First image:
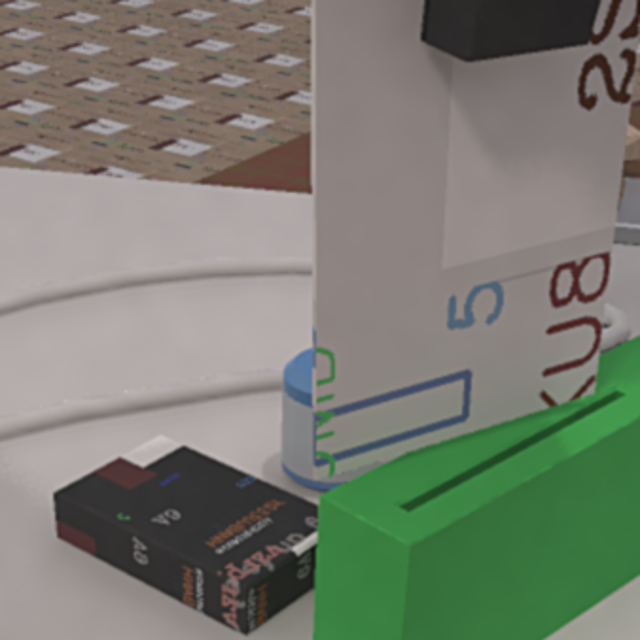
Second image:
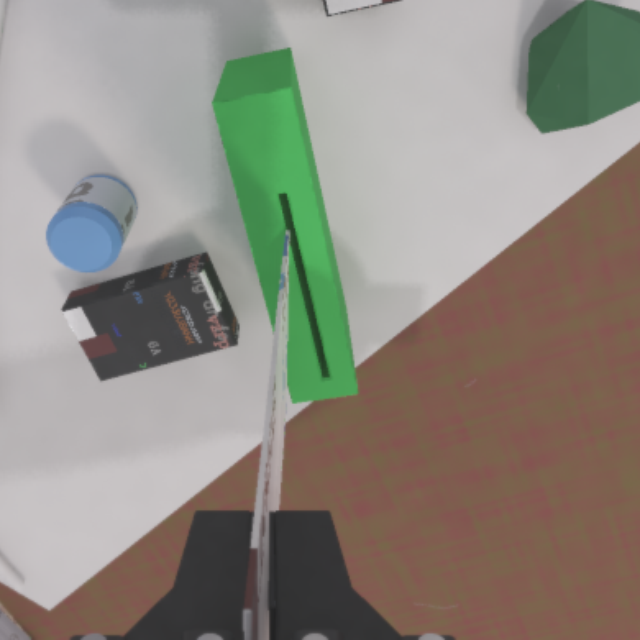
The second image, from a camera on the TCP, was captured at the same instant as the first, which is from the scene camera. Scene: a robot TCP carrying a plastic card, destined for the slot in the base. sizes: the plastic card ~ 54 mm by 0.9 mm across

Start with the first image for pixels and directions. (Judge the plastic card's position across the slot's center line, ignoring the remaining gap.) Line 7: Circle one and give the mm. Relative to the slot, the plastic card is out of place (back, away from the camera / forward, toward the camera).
Forward, toward the camera, 2 mm
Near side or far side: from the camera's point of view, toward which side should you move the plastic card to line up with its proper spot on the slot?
Far side
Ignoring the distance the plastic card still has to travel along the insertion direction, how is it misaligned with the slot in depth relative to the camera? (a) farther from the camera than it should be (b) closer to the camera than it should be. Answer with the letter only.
b
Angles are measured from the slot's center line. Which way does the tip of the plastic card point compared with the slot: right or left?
Right
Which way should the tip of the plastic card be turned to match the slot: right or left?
Left
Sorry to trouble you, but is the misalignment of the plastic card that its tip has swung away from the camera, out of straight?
No
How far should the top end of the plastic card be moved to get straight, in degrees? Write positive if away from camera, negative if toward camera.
-2°
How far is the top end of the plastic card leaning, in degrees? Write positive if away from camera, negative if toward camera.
+2°
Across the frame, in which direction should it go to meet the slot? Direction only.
right
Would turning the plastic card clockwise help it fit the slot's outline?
No.
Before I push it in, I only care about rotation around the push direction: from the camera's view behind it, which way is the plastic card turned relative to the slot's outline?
Clockwise
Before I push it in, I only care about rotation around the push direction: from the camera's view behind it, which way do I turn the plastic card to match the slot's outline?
Counterclockwise
